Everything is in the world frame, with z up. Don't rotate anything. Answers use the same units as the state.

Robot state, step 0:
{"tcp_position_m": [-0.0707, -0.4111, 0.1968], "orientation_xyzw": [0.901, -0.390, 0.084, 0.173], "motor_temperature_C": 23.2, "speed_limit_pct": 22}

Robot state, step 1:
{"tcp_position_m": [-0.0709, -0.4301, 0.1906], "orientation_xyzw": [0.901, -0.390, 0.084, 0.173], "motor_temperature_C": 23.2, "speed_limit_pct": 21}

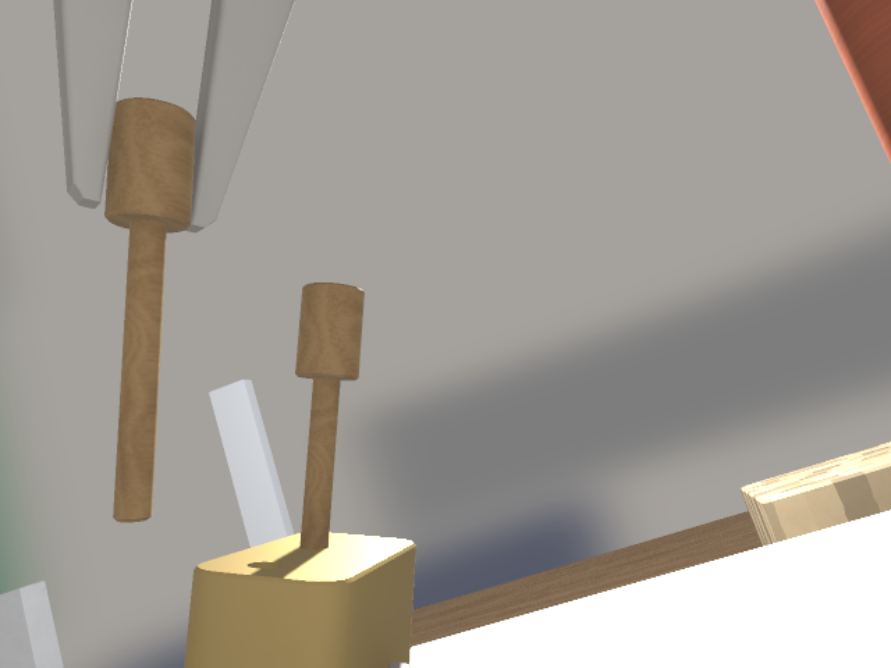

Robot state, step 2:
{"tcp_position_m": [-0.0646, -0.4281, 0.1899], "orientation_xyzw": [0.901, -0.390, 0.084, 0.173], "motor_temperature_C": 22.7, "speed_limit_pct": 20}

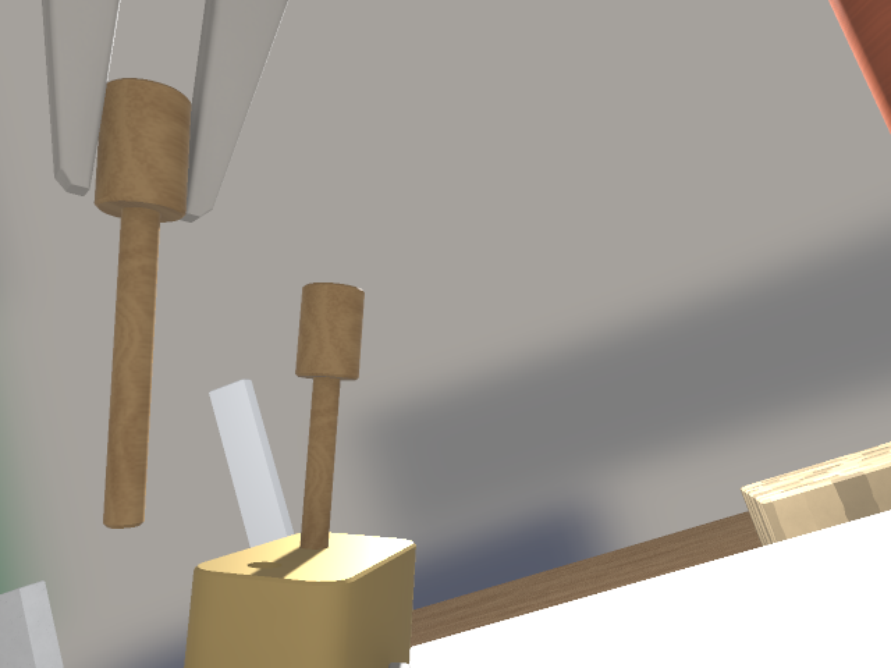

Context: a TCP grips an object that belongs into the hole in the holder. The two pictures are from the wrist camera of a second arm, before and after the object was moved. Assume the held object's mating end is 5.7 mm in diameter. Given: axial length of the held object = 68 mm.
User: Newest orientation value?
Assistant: [0.901, -0.390, 0.084, 0.173]
